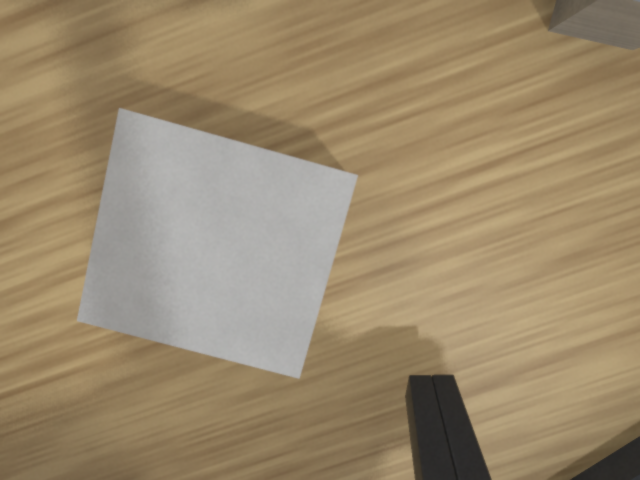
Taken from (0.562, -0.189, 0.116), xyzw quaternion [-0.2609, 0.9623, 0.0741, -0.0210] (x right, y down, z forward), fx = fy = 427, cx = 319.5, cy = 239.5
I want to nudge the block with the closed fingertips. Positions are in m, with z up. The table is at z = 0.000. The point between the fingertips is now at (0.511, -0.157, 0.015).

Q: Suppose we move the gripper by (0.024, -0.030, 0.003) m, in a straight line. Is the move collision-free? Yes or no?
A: Yes
